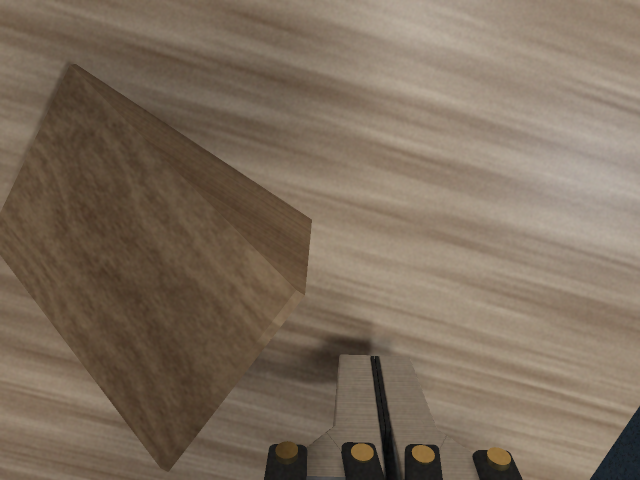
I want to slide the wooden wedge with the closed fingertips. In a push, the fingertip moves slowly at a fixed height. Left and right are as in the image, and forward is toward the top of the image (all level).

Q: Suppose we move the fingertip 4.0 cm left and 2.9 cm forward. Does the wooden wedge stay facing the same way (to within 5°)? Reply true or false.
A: true

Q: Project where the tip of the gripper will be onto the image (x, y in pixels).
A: [223, 298]

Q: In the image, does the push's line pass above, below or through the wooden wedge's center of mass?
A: Through it

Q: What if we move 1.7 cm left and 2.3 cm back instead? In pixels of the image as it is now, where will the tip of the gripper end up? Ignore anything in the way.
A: [313, 453]
